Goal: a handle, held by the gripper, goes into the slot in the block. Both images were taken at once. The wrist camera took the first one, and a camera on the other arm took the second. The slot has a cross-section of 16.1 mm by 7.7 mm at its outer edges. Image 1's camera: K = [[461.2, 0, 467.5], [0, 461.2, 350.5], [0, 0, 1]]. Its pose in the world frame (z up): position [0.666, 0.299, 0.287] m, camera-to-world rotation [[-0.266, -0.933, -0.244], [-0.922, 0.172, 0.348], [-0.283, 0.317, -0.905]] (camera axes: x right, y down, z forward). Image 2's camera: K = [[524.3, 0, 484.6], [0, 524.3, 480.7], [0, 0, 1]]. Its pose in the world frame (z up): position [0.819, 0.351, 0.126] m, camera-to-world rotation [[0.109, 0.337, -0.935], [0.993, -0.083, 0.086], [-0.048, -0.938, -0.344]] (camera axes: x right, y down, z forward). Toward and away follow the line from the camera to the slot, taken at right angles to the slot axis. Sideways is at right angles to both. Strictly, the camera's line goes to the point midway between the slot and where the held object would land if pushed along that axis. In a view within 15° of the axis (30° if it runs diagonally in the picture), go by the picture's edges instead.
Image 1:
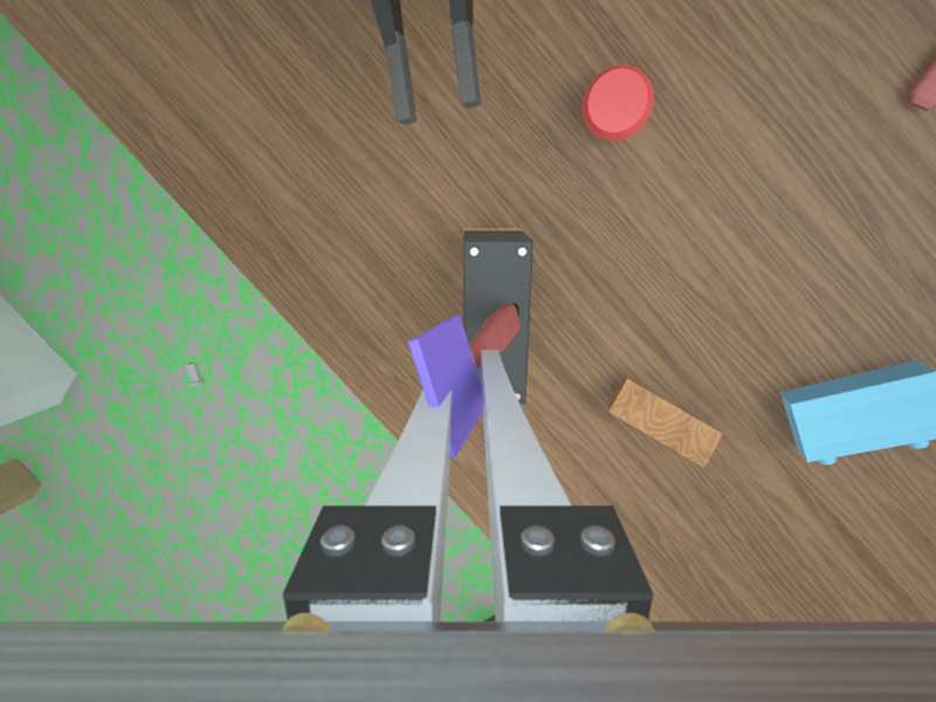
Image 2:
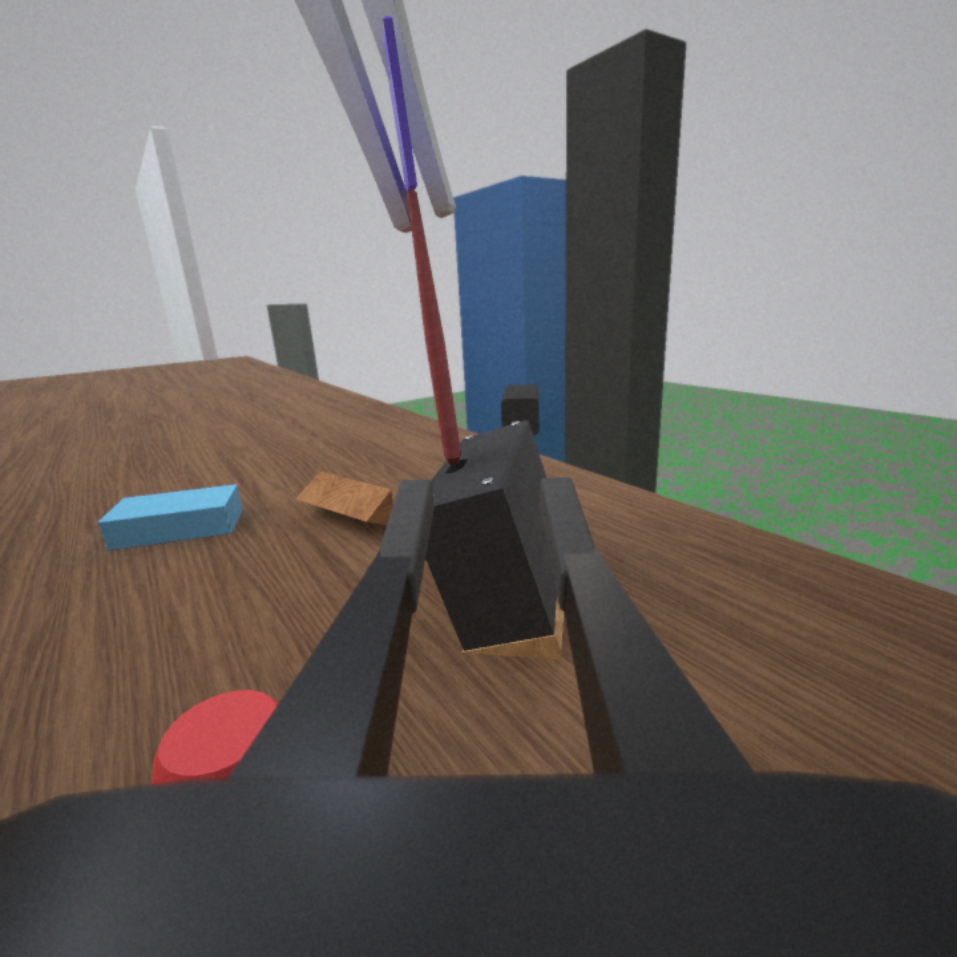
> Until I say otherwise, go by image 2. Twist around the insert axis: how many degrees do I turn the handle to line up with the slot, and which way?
18°, clockwise

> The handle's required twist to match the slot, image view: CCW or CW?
CW

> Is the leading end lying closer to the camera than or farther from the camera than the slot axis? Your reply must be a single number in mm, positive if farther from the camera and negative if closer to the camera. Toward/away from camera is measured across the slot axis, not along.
-1.7

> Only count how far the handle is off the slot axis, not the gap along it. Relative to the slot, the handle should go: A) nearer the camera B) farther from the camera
B

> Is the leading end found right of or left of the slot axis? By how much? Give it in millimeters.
0.6 mm left

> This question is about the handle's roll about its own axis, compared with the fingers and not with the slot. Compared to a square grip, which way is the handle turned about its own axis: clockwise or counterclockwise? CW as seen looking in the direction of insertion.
Counterclockwise

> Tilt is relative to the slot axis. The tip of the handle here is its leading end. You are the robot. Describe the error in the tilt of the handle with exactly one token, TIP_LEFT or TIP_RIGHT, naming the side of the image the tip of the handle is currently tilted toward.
TIP_LEFT

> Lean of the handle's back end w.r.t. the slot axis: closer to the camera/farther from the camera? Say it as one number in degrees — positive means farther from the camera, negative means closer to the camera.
-10
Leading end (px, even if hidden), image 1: (512,316)
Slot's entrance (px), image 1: (511,317)
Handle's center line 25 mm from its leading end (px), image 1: (504,324)
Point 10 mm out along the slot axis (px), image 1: (513,323)
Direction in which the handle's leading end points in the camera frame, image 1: [0.23, -0.22, 0.95]
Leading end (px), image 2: (453,460)
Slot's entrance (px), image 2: (456,466)
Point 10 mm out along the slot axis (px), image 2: (448,443)
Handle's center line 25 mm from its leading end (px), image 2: (443,400)
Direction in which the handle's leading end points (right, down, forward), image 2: [0.11, 0.90, 0.43]
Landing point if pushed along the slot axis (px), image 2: (455,467)
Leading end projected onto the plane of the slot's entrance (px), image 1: (511,314)
